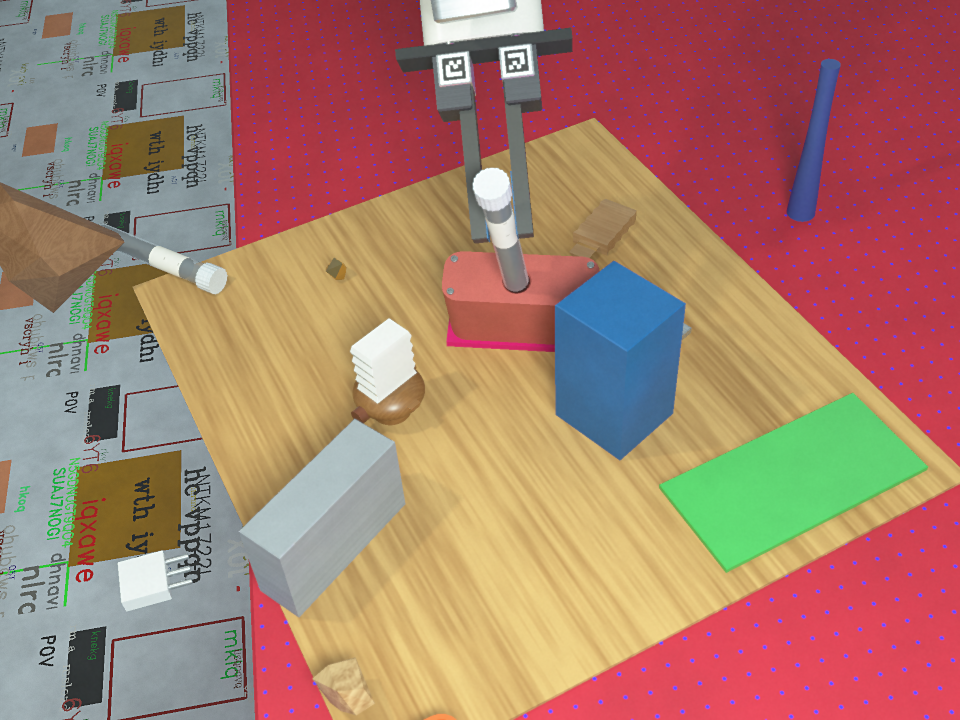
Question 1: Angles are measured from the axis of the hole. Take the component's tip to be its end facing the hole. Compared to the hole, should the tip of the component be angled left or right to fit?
Left.

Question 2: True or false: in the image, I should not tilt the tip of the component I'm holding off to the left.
False

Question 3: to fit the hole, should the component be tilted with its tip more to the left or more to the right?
left
